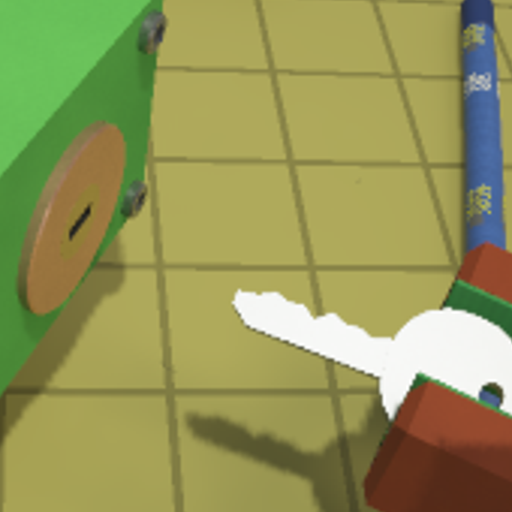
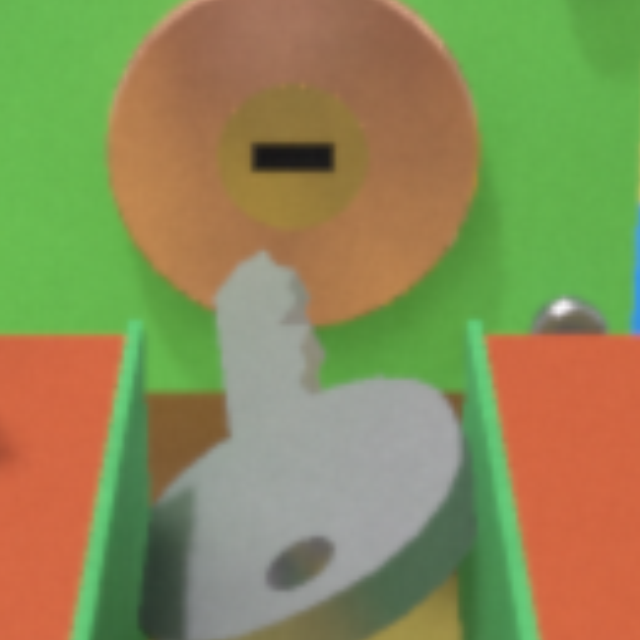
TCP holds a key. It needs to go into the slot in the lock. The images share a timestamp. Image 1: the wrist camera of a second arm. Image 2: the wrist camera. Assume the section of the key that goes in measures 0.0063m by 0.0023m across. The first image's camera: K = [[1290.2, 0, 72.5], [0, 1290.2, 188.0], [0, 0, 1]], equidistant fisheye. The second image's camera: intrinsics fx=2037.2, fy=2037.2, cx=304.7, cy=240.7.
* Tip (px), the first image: (235, 298)
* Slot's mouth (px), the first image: (80, 221)
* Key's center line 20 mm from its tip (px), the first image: (365, 349)
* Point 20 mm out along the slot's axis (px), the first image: (202, 272)
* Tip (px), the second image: (260, 270)
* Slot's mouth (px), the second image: (292, 157)
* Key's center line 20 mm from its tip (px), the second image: (283, 409)
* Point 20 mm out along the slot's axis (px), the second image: (291, 239)
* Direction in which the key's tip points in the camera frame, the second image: [-0.09, -0.40, 0.91]
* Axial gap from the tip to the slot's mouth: 26.2 mm
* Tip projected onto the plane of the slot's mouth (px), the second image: (267, 157)
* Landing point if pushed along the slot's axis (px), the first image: (73, 230)

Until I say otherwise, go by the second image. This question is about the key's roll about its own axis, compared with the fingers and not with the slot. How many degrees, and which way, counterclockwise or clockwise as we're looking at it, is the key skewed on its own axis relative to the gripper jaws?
27 degrees counterclockwise

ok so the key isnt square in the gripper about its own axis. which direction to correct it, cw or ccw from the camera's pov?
cw

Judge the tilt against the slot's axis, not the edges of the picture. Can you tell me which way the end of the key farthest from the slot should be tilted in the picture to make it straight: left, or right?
Left

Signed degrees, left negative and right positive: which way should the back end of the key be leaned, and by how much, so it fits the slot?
-5°

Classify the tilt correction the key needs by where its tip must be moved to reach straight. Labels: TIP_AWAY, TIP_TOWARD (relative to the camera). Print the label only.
TIP_AWAY

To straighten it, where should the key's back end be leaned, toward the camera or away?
It should be leaned toward the camera.

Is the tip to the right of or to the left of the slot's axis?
Left

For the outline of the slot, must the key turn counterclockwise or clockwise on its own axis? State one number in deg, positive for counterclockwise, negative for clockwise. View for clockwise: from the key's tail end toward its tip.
-27

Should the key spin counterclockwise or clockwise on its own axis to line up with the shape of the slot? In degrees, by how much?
27 deg clockwise

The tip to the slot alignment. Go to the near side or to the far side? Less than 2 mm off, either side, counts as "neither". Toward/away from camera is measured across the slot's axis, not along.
neither

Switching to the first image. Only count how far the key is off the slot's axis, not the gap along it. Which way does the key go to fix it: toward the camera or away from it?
Away from the camera, 1.4 mm.
